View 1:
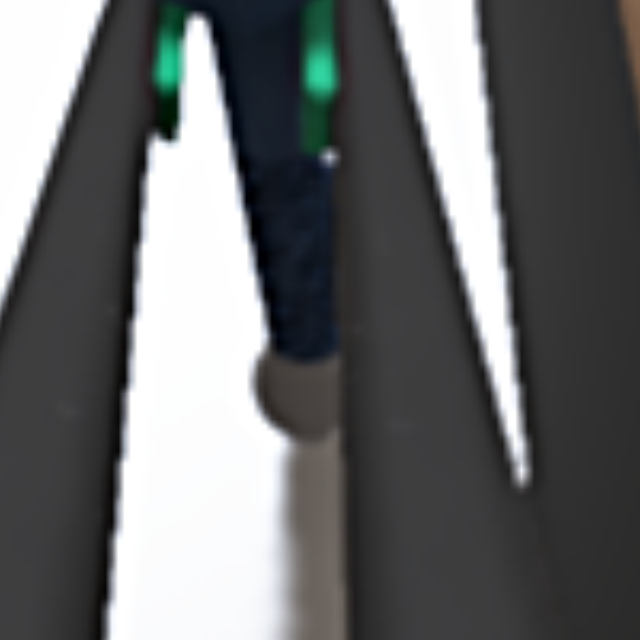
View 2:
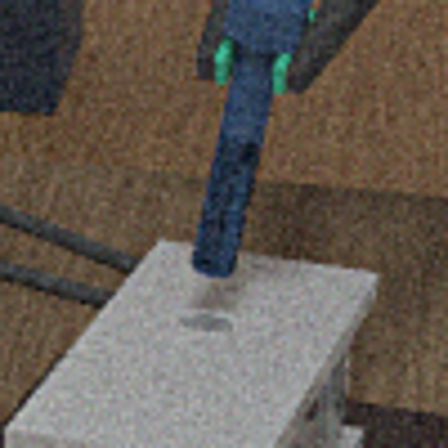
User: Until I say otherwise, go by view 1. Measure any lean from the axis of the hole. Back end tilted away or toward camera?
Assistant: away
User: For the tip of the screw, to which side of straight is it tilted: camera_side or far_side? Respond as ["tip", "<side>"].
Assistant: ["tip", "camera_side"]
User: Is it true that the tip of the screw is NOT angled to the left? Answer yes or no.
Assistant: yes
